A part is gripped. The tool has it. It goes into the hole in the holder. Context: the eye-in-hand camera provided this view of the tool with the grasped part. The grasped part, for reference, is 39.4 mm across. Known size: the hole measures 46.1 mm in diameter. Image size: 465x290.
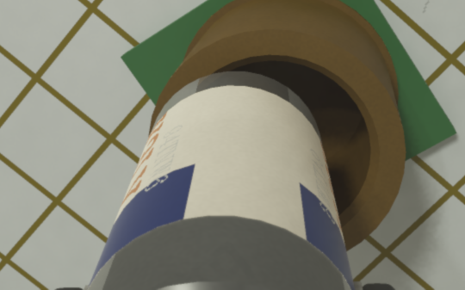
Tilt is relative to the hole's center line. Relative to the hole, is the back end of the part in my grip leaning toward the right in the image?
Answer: Yes

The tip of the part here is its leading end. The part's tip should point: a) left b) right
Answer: b

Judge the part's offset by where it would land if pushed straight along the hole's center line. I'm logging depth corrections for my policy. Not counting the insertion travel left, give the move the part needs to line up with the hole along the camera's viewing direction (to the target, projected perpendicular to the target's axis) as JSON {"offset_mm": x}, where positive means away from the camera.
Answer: {"offset_mm": 1.5}

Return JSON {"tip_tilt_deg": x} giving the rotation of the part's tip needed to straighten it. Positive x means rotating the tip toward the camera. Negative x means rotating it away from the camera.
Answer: {"tip_tilt_deg": 2}

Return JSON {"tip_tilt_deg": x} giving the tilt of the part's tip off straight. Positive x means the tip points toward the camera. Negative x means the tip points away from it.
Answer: {"tip_tilt_deg": -2}

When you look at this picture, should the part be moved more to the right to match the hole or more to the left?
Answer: right

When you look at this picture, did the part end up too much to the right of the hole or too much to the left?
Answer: left

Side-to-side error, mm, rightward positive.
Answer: -9.1 mm
